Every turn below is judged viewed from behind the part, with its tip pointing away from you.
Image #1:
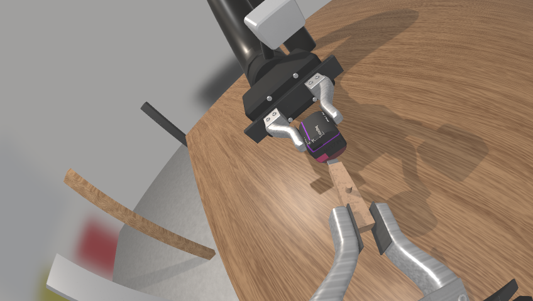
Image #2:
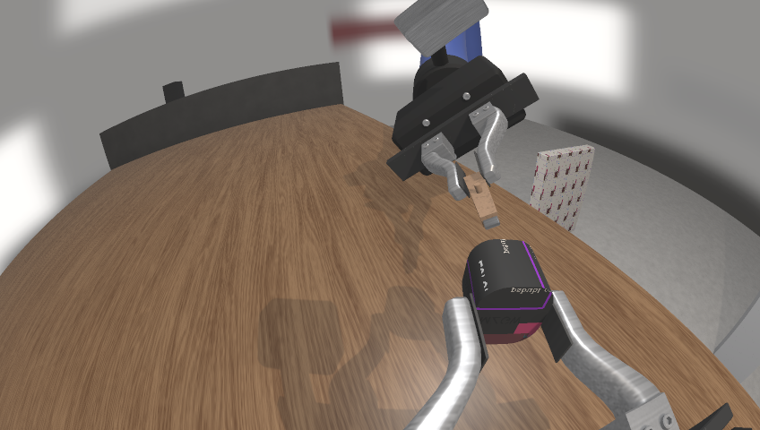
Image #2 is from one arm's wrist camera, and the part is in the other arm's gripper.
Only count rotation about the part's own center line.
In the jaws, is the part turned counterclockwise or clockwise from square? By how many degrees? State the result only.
Counterclockwise, 12 deg
